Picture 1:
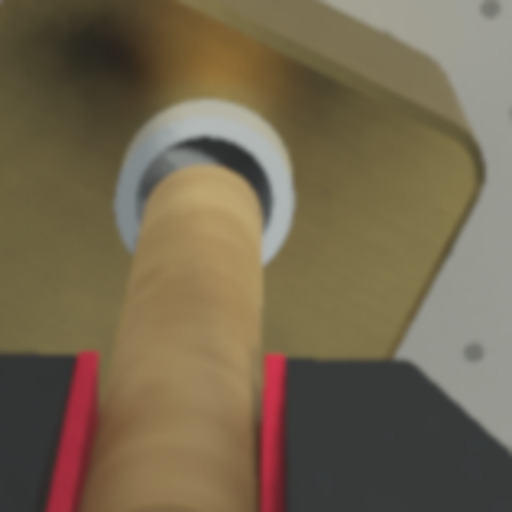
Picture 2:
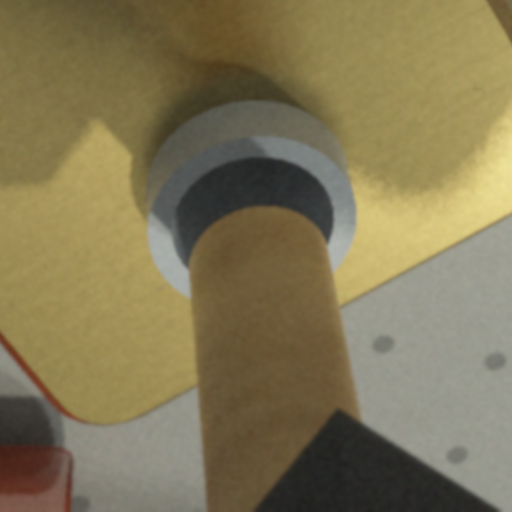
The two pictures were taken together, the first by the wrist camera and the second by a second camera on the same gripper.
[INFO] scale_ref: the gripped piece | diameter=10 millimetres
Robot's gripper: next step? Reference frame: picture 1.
It's lined up and straight, so slide it straight in.
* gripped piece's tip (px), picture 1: [202, 223]
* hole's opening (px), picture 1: [204, 203]
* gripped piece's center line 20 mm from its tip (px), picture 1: [191, 325]
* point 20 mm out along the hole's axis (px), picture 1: [195, 296]
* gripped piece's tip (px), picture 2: [259, 265]
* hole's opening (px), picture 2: [253, 225]
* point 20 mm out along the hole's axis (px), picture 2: [278, 406]
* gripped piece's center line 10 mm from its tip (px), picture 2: [271, 354]
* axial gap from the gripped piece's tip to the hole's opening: 5 mm
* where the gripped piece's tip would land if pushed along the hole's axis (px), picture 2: [254, 225]
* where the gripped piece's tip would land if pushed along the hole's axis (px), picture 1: [204, 202]
